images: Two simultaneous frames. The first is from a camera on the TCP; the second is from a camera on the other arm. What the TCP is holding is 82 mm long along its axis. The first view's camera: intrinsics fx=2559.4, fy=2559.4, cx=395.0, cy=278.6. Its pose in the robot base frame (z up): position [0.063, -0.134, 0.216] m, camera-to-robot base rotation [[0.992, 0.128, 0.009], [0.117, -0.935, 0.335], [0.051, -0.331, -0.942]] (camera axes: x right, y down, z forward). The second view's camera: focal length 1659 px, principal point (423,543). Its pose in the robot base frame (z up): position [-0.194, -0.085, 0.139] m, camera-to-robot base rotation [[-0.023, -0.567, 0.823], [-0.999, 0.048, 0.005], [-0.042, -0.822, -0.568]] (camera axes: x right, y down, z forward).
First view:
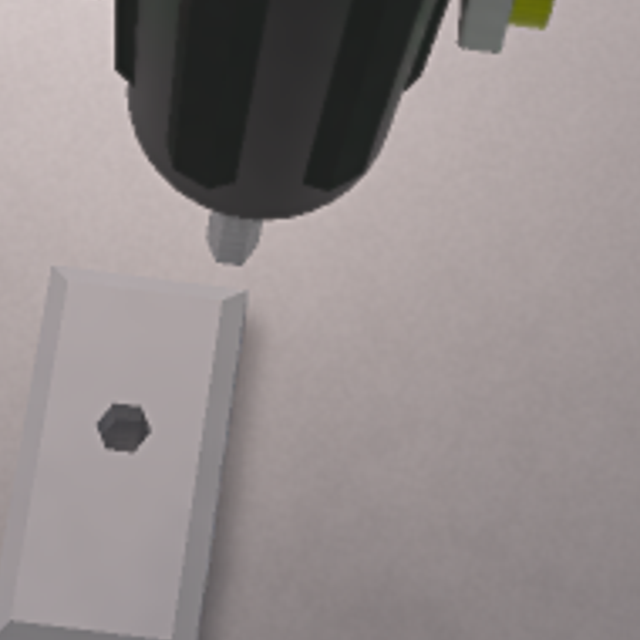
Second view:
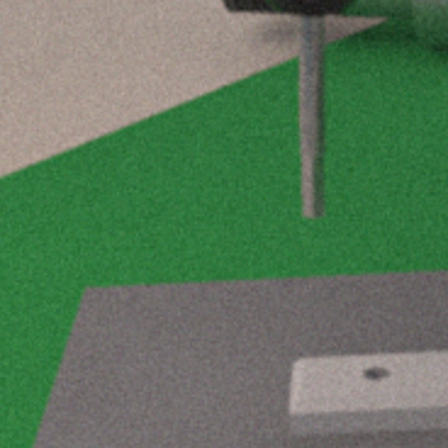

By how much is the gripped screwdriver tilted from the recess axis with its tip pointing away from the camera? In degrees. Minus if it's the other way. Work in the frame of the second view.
-4

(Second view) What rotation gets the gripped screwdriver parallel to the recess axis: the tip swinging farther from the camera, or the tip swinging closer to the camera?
Farther

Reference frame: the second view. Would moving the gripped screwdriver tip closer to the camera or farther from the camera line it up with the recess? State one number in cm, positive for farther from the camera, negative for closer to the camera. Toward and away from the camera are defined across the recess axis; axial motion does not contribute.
-0.85

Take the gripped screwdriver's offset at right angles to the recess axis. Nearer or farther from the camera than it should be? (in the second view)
farther
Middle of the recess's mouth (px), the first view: (123,427)
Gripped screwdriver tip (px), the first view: (231,243)
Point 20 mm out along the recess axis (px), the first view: (110,355)
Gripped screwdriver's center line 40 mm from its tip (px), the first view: (266,64)
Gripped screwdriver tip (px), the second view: (313,214)
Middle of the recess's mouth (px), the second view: (376,373)
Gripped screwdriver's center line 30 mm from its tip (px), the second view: (311,21)
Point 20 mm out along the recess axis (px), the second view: (369,260)
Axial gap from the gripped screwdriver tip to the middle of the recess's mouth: 2.46 cm
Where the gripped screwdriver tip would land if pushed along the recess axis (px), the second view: (325,352)
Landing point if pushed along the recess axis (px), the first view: (234,343)

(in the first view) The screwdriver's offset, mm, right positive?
9.9 mm

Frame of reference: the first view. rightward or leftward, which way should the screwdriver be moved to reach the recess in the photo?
leftward
